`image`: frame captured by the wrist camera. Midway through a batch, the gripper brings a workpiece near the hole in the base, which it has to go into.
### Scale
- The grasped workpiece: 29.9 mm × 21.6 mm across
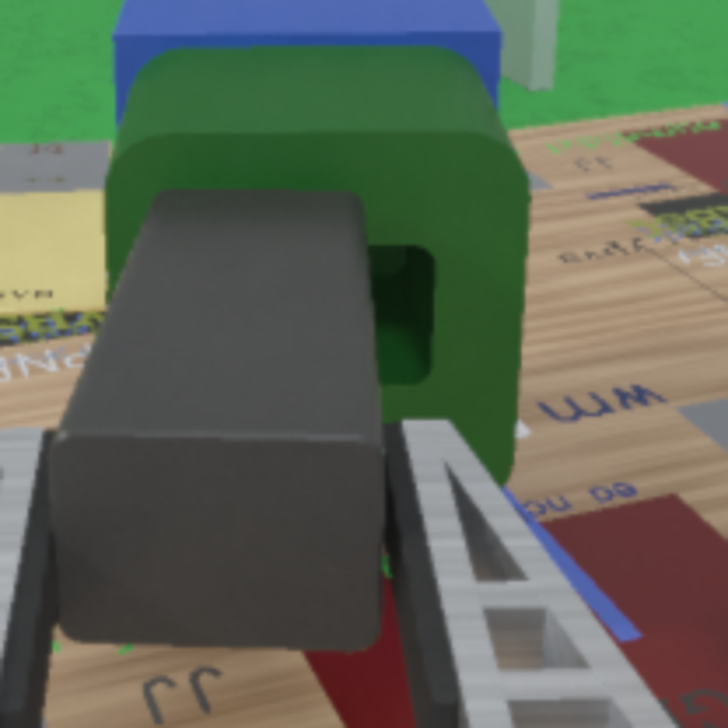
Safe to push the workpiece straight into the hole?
No. Swing the workpiece's tail end 2° to the right and 6° further from the camera, pivoting on its tip. Move the workpiece 9.6 mm to the right and 10.7 mm further from the camera. Then guide it straight in.
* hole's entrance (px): [327, 317]
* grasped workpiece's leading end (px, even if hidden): [257, 262]
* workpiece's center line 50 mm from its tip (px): [235, 408]
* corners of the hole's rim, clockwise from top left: [219, 246], [436, 245], [431, 385], [222, 386]
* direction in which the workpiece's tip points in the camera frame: [0.07, -0.26, 0.96]
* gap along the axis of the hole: 3.1 mm
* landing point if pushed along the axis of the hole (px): [257, 253]
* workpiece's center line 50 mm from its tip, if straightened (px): [257, 448]
